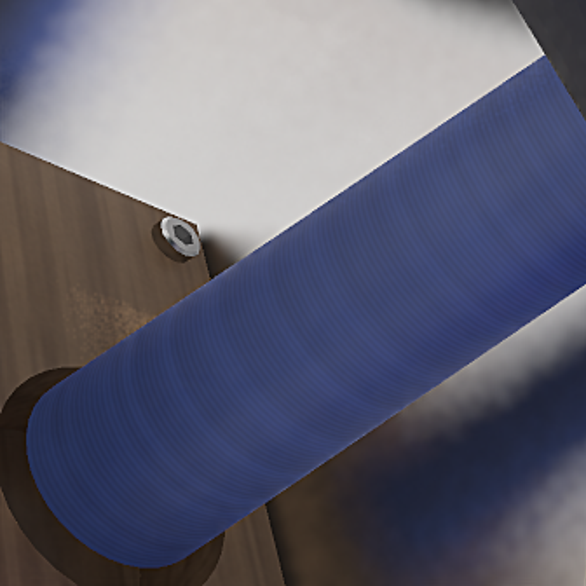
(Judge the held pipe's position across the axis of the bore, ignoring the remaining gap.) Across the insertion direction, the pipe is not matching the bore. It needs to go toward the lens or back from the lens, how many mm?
Back from the lens, 1 mm.

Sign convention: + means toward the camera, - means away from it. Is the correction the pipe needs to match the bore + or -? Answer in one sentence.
The correction is -.

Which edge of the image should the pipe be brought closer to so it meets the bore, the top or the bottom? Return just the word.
bottom

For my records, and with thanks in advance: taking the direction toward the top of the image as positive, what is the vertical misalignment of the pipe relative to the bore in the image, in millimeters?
+1 mm
